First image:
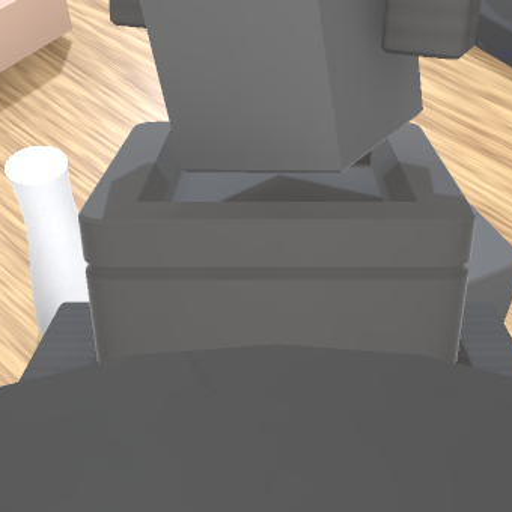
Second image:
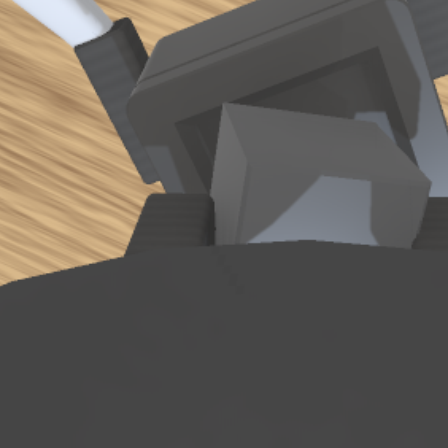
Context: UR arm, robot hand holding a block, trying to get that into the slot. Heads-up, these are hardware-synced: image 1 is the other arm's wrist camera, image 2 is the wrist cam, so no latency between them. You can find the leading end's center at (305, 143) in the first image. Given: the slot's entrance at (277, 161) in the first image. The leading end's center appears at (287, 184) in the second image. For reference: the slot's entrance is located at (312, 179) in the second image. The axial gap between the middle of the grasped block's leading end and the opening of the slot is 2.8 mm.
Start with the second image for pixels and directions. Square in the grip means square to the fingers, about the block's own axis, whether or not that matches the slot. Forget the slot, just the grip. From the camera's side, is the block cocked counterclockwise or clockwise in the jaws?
clockwise
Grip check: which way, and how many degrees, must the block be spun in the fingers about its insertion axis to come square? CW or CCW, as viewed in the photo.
CCW 10°
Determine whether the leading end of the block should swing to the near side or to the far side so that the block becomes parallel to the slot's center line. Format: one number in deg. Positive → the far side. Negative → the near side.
-3
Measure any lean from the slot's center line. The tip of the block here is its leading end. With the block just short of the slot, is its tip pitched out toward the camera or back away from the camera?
Back away from the camera
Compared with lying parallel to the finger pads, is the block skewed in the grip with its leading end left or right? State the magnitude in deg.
12° left
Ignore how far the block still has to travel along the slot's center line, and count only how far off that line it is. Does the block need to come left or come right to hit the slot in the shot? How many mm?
Right, 3.8 mm
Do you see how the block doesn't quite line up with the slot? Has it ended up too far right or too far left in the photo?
It's ended up too far left.
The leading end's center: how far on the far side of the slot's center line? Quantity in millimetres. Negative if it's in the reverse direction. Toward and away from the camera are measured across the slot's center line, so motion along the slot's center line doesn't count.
-0.6
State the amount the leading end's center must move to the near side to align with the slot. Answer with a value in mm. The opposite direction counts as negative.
-0.6
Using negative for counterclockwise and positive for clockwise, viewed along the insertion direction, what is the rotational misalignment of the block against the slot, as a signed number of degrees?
+32°
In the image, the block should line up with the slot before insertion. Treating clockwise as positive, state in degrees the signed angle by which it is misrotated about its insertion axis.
+32°
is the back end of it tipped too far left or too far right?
right
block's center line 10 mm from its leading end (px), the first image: (291, 59)
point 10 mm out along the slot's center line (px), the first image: (277, 79)
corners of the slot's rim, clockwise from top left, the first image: (182, 134), (372, 134), (397, 195), (156, 195)
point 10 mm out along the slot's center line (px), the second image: (315, 208)
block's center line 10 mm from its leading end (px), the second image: (299, 210)
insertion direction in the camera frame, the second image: [-0.04, -0.50, 0.87]
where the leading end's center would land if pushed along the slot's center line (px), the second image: (286, 177)
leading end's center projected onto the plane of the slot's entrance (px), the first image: (304, 165)
